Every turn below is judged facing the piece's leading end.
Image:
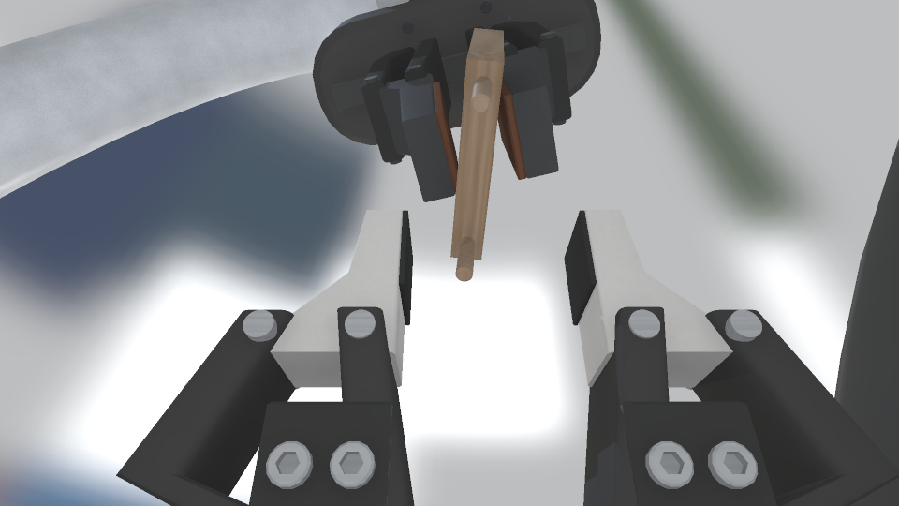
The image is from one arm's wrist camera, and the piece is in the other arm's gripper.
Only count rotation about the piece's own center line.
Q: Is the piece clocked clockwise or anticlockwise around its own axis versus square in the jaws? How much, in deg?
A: clockwise, 17.0°
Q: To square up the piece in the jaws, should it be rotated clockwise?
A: no
